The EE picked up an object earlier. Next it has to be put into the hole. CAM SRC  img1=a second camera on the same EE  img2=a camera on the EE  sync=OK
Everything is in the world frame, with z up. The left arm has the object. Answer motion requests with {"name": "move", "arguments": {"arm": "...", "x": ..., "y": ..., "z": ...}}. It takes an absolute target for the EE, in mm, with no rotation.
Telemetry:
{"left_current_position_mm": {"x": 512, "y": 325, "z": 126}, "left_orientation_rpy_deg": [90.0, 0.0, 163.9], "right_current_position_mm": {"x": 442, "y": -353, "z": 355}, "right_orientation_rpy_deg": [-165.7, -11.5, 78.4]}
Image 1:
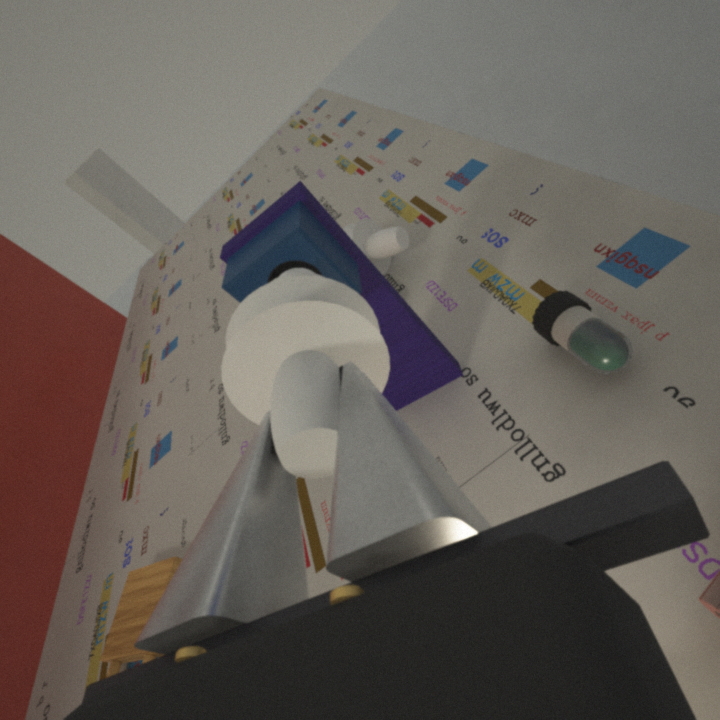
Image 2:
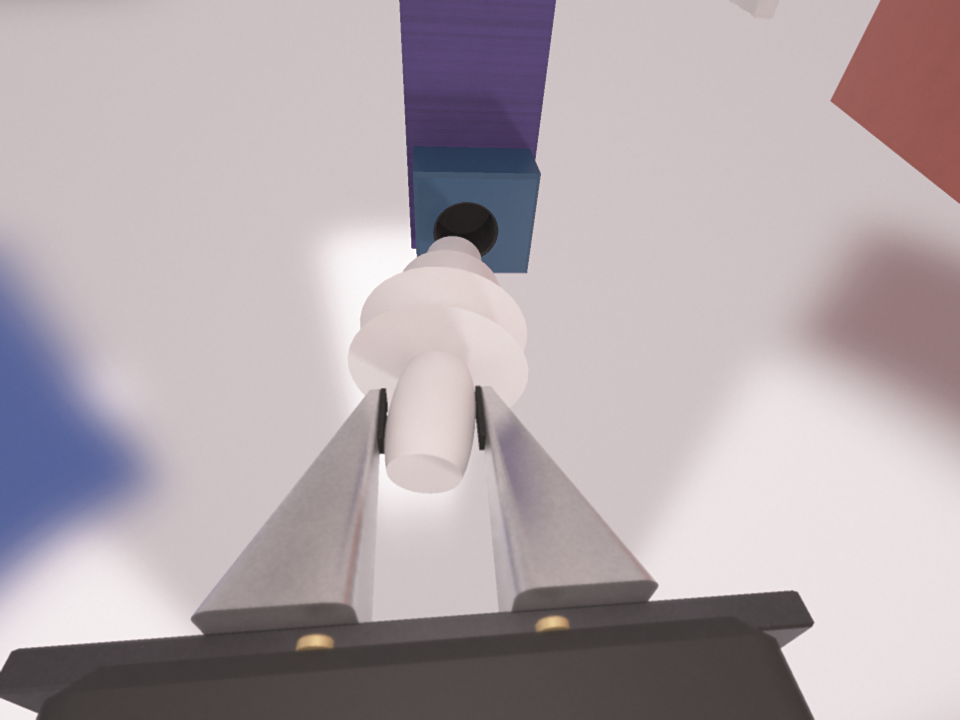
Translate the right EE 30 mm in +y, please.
{"name": "move", "arguments": {"arm": "right", "x": 442, "y": -323, "z": 355}}
